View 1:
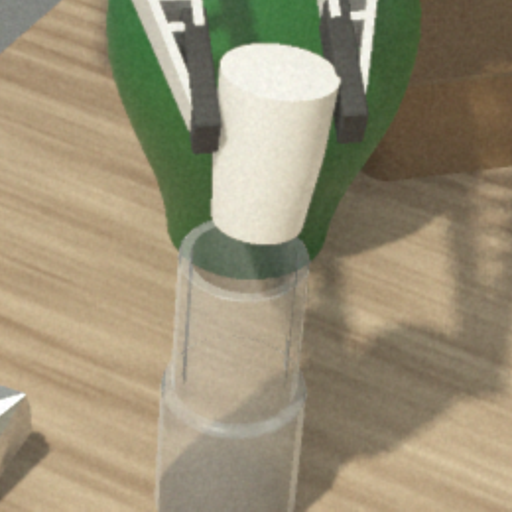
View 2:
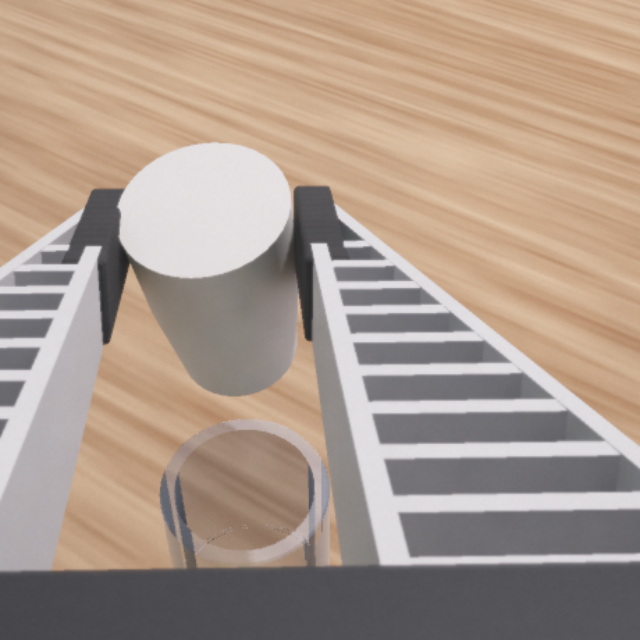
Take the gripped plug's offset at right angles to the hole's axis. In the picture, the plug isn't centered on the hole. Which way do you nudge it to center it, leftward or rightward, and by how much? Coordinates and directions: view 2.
Leftward, 1.4 mm
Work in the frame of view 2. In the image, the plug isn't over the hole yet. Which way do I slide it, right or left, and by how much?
Left, 1.4 mm
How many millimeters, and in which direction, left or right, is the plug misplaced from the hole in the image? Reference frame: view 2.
1.4 mm, right
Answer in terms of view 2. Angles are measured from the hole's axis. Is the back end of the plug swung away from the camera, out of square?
No
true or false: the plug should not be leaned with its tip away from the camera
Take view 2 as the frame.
true
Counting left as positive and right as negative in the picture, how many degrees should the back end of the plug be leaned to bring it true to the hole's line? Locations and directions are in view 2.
-5.5°
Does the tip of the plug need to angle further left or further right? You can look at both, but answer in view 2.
Further left
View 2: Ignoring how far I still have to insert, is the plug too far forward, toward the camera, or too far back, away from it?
It's too far back.
